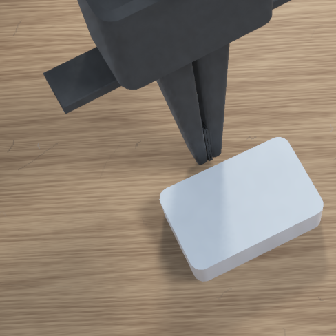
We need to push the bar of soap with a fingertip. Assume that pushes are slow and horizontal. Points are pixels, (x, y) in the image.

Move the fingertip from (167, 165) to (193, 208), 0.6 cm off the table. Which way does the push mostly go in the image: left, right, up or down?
down

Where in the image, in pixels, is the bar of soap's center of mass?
(241, 208)

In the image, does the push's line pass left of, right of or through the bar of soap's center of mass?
Left of it

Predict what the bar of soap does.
It slides, and turns counterclockwise by about 20° (seen from above).
